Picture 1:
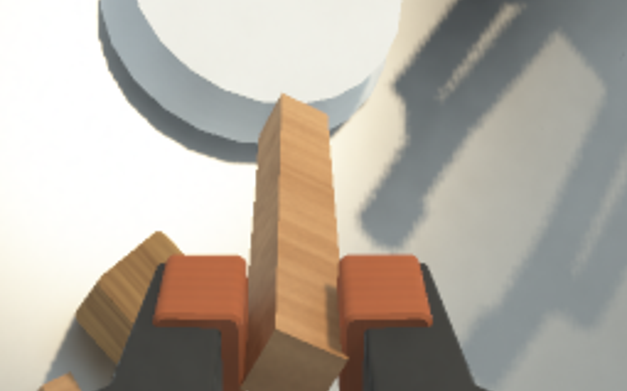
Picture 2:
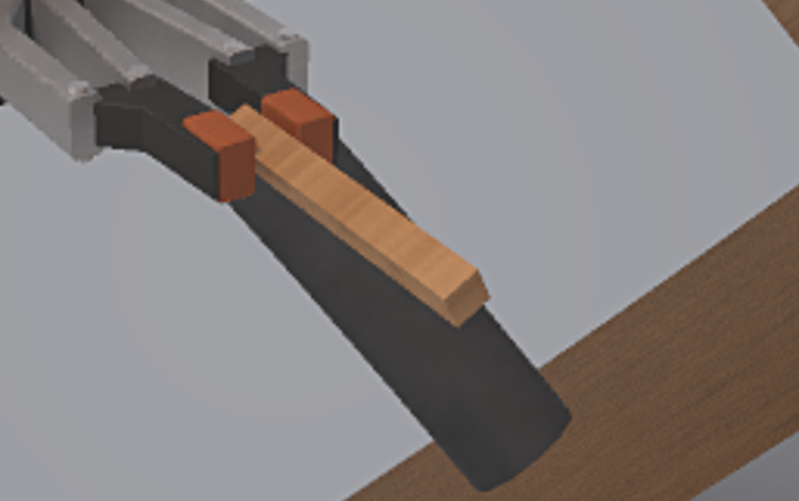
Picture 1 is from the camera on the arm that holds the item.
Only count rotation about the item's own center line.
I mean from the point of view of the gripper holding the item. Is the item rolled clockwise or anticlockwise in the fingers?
clockwise
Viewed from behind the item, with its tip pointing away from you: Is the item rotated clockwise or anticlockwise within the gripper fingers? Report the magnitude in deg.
clockwise, 27 degrees
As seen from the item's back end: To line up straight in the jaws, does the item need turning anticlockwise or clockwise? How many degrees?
anticlockwise, 27 degrees
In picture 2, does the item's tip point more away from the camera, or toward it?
toward
